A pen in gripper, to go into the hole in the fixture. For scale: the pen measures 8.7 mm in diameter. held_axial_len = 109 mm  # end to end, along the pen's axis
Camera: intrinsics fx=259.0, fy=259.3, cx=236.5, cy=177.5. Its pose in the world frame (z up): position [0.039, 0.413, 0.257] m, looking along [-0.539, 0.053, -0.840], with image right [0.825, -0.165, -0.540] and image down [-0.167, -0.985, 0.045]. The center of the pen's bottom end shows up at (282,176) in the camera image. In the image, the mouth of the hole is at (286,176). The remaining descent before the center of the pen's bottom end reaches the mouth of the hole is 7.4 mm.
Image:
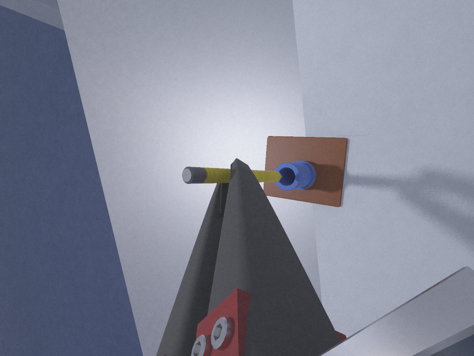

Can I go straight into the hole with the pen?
Not yet. Tilt the pen's rear end 3 degrees toward the bottom of the picture and 3 degrees to the near side, pivoting on its leading end. Then slide it straight in.
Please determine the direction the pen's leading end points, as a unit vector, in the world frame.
[0.05, -0.06, -1.00]
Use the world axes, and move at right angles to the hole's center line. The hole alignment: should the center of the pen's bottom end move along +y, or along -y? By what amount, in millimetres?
-y, 0.3 mm
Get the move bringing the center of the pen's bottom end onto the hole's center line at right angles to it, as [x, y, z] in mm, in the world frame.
[0.2, -0.3, 0.0]
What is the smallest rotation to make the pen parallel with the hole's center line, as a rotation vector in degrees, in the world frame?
[3, 3, 0]
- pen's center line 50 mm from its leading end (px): (250,176)
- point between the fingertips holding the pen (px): (232,173)
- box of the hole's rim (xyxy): [277, 167, 295, 185]
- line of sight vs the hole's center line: 22 degrees
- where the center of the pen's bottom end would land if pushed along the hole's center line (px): (285,176)
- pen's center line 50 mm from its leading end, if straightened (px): (253,179)
